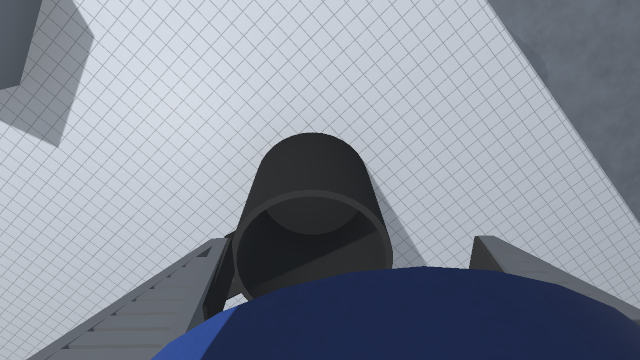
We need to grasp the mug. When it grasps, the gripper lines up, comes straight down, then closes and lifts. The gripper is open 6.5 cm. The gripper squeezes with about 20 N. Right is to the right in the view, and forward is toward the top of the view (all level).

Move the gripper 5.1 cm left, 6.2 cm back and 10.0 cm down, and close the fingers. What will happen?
It's held firmly, and lifts cleanly.

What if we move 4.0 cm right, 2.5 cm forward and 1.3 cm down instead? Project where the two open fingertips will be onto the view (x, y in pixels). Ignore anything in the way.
(379, 150) and (612, 148)
